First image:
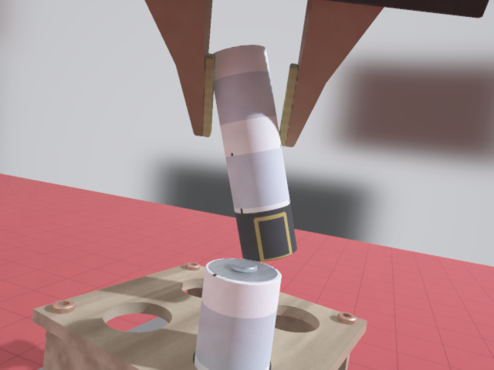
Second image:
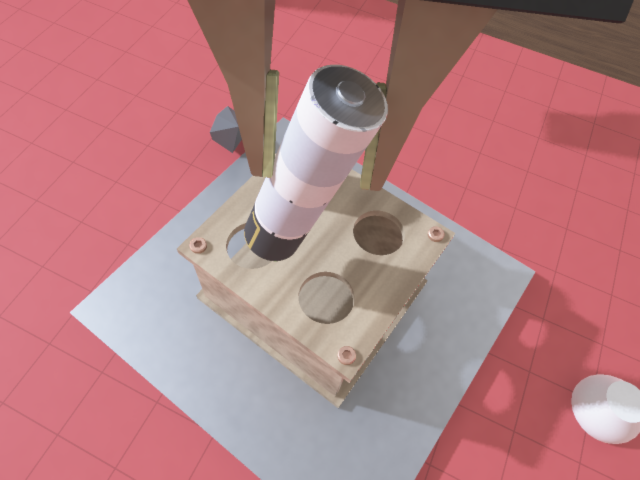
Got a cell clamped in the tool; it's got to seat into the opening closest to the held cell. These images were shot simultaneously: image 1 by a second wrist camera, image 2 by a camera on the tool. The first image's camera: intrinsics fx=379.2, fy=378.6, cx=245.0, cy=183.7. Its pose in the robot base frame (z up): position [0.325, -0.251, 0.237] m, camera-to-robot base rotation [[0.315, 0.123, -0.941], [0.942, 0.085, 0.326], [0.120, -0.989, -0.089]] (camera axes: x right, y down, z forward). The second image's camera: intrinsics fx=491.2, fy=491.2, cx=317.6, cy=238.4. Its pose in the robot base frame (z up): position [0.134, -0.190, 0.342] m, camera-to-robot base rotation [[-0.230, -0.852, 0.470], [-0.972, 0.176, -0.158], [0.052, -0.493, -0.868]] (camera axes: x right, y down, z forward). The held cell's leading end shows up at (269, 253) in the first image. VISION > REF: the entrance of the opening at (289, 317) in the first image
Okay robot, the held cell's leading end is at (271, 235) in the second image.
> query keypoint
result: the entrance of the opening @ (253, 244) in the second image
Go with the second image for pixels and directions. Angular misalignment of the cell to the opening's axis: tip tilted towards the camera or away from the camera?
away

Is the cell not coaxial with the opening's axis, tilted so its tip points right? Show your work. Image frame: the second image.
Tip at (271, 235)
50 mm back along its center line: (325, 139)
If it were straight, that would be at (265, 128)
The difference has a component of 58.5 px right
At about 4.25 px/mm, that's 58.5 / 4.25 = 13.8 mm
Its rear end leans asin(13.8 / 50) = 16° that way, so its tip points left
Final answer: no

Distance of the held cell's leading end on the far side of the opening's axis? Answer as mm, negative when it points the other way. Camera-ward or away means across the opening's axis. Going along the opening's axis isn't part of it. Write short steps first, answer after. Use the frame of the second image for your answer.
The second image: tip at (271, 235), opening at (253, 244)
The first image: tip at (269, 253), opening at (289, 317)
Let g be the gap along the axis, d the offset away from the second image's camera, and s the offset to the right in the second image
s ≈ 6.6 mm
In the second image it looks 2.0 mm out along the axis: 0.49 g + 0.87 d - 0.03 s = 2.0
In the first image it looks 18.9 mm out along the axis: 0.92 g - 0.37 d - 0.16 s = 18.9
Solving: g = 18.5 mm, d = -7.9 mm
Final answer: -7.9
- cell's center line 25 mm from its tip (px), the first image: (257, 178)
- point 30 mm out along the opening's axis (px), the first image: (301, 225)
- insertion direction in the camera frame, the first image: [-0.12, 0.99, 0.09]
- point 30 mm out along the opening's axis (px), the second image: (246, 197)
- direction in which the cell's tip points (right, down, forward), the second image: [-0.33, 0.45, 0.83]
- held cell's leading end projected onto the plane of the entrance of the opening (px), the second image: (273, 262)
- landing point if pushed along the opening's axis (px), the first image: (262, 307)

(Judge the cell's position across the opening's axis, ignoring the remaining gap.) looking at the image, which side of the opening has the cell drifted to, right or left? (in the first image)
left

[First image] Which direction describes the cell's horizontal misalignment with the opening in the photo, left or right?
Left
